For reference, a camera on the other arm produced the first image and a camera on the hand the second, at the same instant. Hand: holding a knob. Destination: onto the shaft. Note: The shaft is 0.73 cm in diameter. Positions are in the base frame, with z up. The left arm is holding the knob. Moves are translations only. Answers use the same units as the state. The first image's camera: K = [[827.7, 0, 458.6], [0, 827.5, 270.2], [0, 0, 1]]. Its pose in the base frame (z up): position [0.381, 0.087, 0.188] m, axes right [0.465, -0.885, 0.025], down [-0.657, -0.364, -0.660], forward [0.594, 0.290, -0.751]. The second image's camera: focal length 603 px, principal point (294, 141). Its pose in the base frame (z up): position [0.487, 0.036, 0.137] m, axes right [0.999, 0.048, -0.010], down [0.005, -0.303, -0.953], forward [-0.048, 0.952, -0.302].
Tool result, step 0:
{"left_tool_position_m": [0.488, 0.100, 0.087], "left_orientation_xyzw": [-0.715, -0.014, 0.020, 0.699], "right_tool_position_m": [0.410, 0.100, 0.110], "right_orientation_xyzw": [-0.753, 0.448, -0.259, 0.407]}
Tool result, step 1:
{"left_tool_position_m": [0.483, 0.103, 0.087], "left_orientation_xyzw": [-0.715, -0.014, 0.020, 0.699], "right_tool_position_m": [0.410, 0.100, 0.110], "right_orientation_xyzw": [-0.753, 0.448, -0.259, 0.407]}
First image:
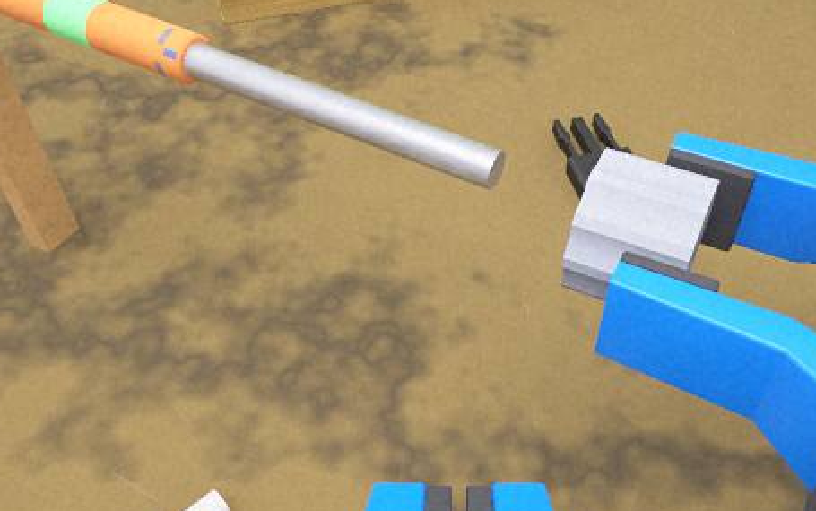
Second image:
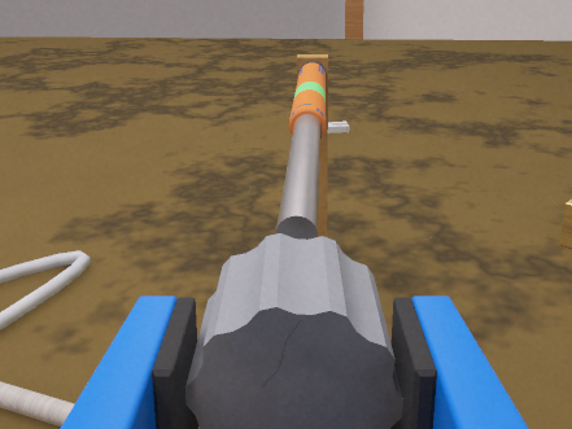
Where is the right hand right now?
[0.410, 0.100, 0.110]

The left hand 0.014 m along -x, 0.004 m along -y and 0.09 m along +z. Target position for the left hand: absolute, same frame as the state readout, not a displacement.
[0.469, 0.099, 0.177]

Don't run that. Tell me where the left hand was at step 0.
[0.488, 0.100, 0.087]

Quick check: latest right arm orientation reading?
[-0.753, 0.448, -0.259, 0.407]
